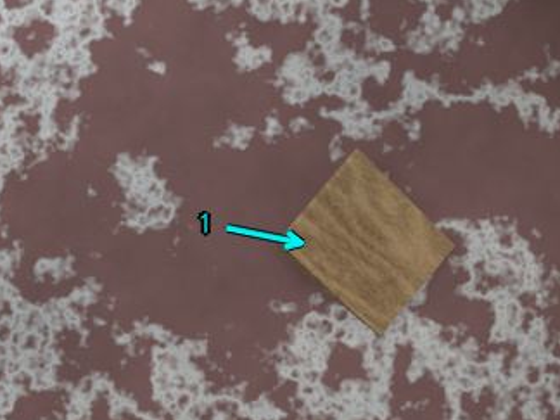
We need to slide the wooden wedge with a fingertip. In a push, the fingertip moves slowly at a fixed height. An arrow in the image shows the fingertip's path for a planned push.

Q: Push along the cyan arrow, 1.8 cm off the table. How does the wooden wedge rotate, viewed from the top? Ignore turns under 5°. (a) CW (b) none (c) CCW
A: c
